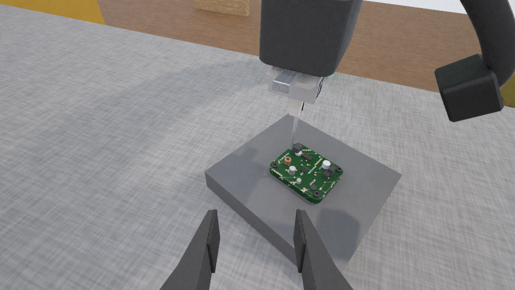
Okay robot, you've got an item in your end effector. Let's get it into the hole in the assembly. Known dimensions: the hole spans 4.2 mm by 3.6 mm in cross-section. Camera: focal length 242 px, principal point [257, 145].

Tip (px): [290, 148]
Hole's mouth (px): [287, 158]
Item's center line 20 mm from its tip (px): [293, 131]
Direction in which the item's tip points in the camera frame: [-0.05, 0.77, 0.64]
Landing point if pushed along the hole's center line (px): [288, 162]
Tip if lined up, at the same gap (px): [290, 145]
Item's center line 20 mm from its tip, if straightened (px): [293, 132]

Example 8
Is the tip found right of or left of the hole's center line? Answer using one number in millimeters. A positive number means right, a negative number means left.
0.7

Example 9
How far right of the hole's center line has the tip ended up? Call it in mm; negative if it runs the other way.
0.7

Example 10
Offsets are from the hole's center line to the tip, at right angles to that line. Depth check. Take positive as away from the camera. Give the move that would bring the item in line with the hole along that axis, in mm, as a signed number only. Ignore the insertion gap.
+4.8

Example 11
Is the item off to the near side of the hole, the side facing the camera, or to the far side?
near

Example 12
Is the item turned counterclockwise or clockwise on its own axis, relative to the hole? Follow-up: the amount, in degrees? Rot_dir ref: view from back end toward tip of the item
Unclear from this view: probably between 3 degrees counterclockwise and 93 degrees counterclockwise. A closer look or another angle would help.
